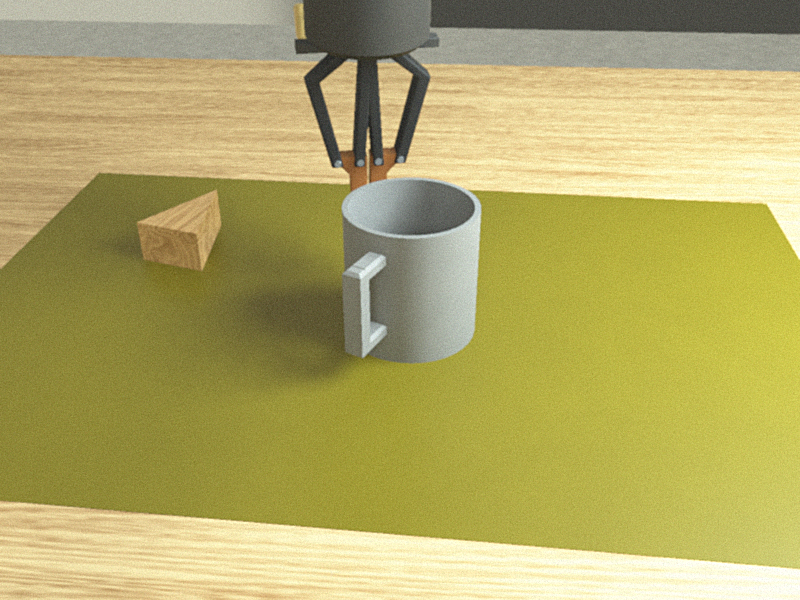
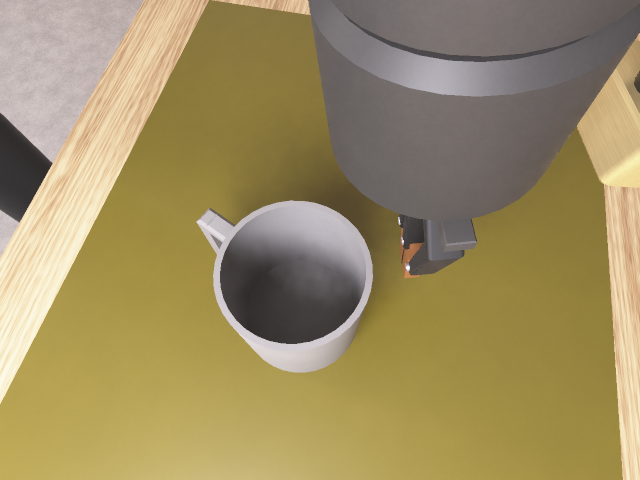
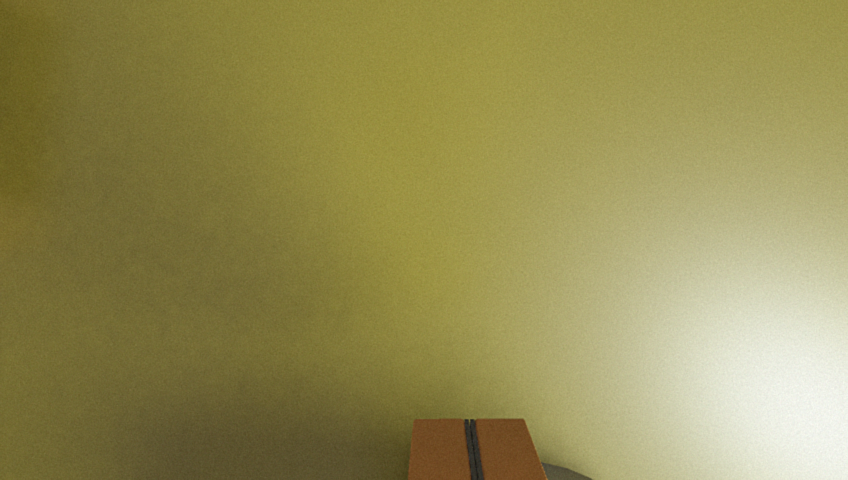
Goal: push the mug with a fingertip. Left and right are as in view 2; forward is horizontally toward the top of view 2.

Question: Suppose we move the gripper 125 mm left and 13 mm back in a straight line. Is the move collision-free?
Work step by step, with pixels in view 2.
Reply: Path of the gripper's tip: (409, 262) to (214, 281)
Height above the table: 44 mm to 44 mm
After 18 mm, a finger hits the mug at (371, 264).
Answer: No.
